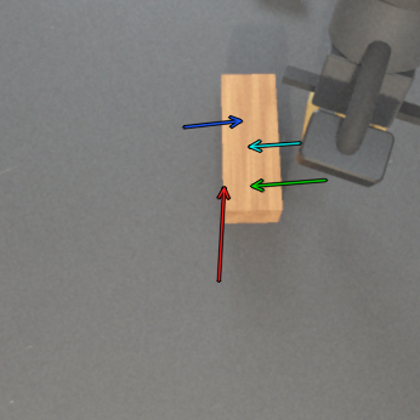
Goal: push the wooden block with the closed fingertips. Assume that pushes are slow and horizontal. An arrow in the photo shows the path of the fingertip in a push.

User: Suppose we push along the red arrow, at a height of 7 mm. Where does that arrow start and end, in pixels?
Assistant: From (218, 280) to (224, 188)

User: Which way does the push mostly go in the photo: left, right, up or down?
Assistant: up

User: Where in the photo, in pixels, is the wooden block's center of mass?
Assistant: (249, 148)

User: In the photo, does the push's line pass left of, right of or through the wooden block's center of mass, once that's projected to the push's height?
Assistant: Left of it

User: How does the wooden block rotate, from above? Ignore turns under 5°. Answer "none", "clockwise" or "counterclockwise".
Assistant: clockwise
